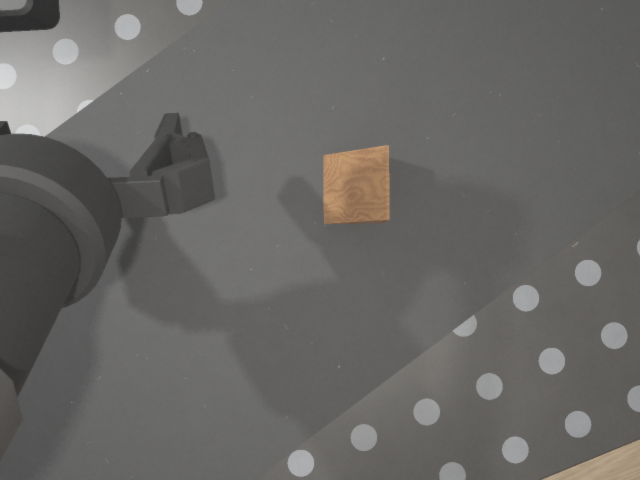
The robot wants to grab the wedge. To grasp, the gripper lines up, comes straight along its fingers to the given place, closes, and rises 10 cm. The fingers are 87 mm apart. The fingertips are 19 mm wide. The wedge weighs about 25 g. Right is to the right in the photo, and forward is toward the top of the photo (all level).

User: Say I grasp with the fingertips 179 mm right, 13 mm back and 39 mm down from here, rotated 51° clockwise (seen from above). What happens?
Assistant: It slips out of the fingers as they lift.
